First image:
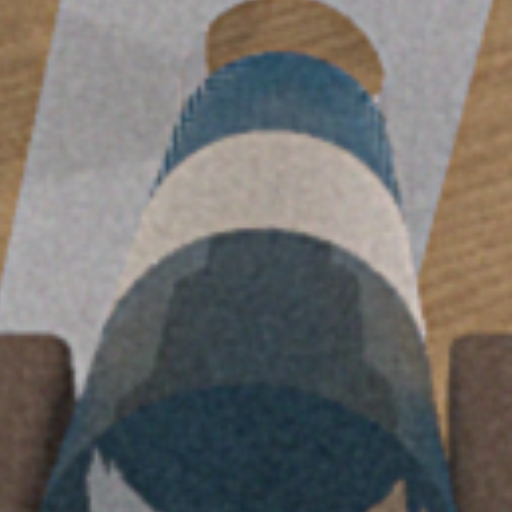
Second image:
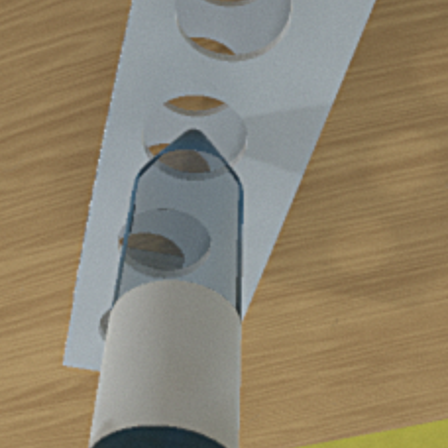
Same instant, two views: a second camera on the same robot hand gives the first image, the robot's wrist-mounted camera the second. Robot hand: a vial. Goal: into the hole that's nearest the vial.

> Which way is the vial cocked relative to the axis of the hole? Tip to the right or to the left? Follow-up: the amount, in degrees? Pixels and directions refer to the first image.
2 degrees left
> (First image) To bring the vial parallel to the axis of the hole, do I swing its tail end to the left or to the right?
left
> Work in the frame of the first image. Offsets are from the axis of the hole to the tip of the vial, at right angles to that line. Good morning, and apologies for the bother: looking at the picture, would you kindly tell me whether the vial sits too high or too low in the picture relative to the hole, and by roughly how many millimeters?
Too low, by 1.8 mm
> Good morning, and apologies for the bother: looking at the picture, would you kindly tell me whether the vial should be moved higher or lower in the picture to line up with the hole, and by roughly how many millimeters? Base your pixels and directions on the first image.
Higher, by 1.8 mm
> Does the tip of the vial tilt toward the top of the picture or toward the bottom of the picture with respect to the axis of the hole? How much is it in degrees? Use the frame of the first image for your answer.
0 degrees
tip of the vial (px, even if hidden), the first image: (284, 117)
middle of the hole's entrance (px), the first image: (283, 98)
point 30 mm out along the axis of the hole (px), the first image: (266, 157)
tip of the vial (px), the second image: (193, 139)
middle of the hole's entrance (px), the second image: (194, 139)
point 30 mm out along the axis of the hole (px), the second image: (192, 221)
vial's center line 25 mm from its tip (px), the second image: (186, 207)
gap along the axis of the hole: 2.5 mm
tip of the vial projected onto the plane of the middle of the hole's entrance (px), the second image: (193, 133)
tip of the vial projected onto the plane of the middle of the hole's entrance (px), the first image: (285, 113)
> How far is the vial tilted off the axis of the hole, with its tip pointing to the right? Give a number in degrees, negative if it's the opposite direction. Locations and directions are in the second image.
+2
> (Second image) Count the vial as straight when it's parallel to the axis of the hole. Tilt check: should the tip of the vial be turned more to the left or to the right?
left
